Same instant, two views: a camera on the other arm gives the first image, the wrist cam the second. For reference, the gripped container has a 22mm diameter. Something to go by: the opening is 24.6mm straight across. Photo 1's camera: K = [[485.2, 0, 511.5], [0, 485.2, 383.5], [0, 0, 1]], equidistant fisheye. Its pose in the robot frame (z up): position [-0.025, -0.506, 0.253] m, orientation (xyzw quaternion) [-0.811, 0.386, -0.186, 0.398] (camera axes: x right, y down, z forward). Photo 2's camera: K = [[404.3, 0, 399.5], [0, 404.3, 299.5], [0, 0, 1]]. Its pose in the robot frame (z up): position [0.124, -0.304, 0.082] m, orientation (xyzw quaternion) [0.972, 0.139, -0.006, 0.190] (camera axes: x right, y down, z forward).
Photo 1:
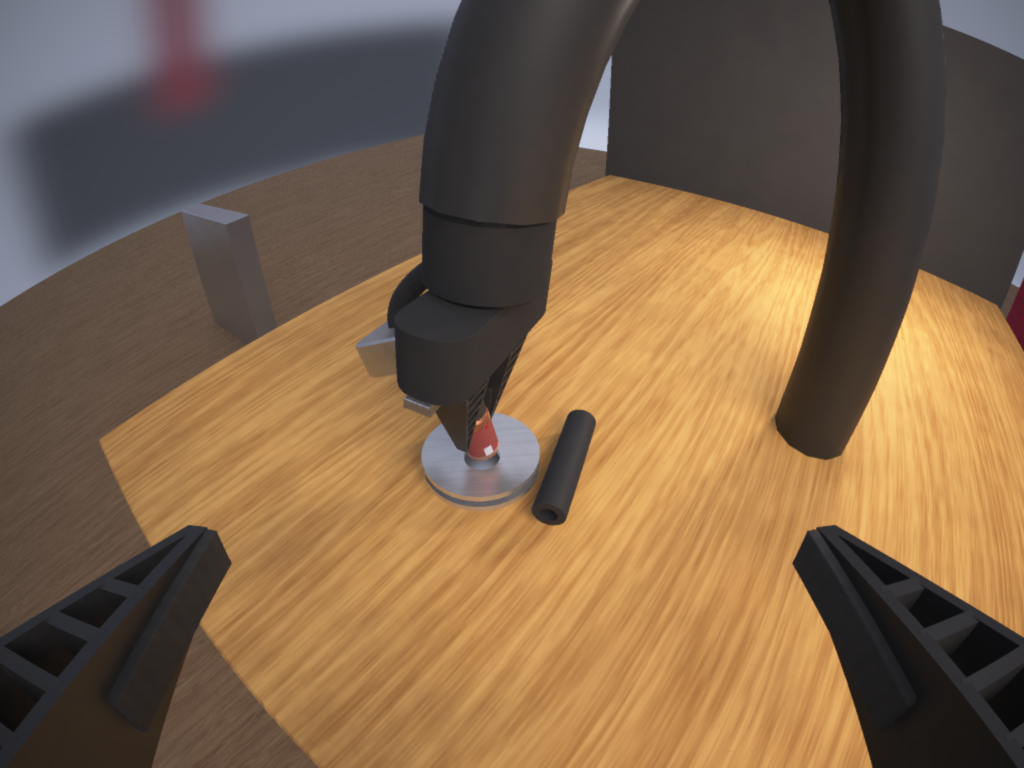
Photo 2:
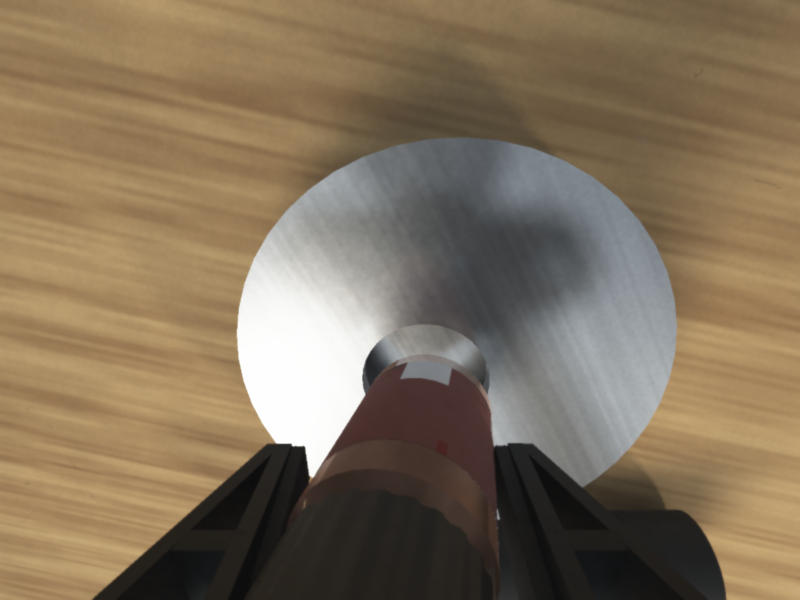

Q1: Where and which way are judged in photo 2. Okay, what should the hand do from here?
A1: Tilt the gripped container's tail end 7° right and 9° away from the camera, pivoting on its leading end. Move the gripped container 1.5 mm towards the camera. Then push it straight in.
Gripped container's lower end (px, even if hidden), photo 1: (483, 449)
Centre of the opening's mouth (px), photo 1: (481, 456)
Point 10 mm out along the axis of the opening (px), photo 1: (481, 445)
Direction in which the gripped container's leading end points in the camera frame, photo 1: [0.20, 0.74, 0.64]
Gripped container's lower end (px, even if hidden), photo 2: (429, 408)
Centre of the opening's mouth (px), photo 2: (425, 382)
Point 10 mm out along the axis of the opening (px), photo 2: (424, 414)
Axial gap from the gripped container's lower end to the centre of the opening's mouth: 6.3 mm
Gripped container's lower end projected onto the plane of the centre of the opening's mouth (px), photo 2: (429, 388)
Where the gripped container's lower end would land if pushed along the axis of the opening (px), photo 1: (484, 456)
